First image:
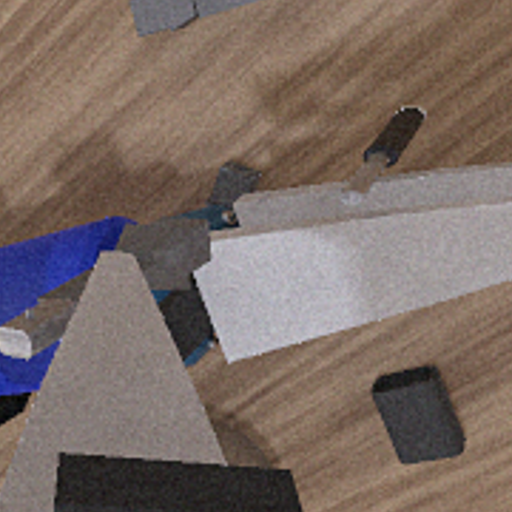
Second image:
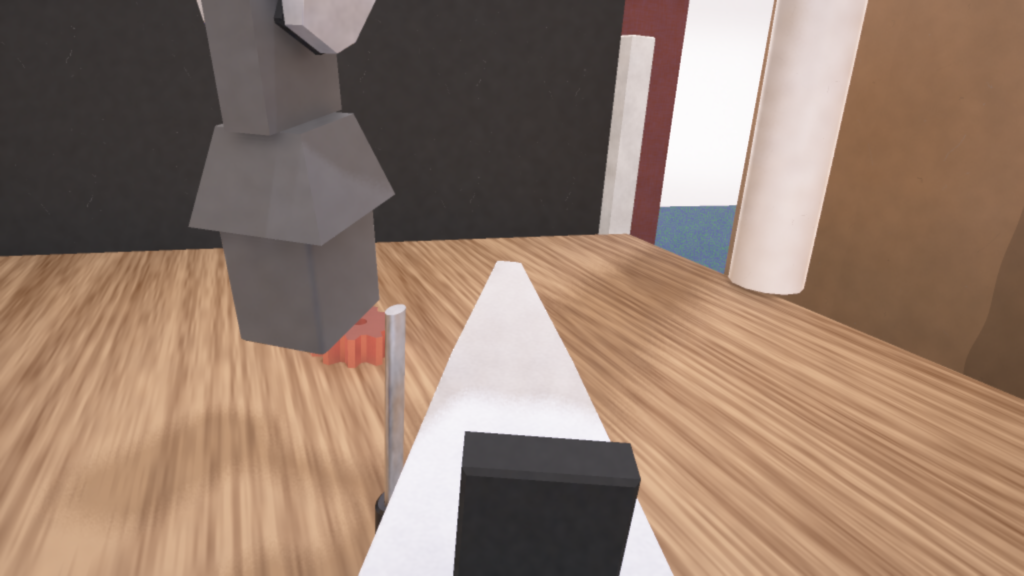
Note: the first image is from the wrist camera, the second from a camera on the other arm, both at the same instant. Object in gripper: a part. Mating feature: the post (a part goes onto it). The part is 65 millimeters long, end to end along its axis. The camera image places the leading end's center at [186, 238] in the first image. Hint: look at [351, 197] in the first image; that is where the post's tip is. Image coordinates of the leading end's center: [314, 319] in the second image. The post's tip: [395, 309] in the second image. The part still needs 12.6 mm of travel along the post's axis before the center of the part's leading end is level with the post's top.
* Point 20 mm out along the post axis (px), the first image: [332, 222]
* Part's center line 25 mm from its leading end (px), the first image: [130, 271]
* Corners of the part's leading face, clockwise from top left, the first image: [160, 215], [208, 219], [212, 260], [164, 255]
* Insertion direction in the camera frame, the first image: [0.43, -0.33, 0.84]
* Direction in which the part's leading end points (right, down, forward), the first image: [0.56, -0.32, 0.76]
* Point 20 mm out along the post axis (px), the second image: [396, 200]
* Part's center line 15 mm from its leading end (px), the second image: [298, 195]
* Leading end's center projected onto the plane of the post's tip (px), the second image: [317, 414]
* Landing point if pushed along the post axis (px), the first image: [203, 223]

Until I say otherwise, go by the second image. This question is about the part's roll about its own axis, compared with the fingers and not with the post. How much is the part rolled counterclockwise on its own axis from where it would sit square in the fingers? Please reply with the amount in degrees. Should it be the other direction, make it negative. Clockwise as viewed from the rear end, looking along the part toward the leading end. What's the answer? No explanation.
+13

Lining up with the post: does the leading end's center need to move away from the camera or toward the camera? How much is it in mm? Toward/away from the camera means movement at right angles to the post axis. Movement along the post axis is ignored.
36.6 mm away

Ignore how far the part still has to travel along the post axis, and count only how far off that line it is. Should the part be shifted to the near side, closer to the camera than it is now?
No

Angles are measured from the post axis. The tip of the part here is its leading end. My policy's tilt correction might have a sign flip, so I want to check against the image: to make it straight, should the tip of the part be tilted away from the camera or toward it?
The tip should be tilted toward the camera.

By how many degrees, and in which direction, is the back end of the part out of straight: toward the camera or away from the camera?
8°, toward the camera

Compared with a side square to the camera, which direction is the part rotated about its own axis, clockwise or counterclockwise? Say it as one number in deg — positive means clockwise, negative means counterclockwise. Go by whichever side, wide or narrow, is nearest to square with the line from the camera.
+35

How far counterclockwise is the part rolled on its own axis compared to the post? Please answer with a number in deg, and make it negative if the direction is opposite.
-1

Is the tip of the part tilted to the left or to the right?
The tip is tilted to the right.

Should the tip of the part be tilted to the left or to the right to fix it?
The tip should be tilted to the left.
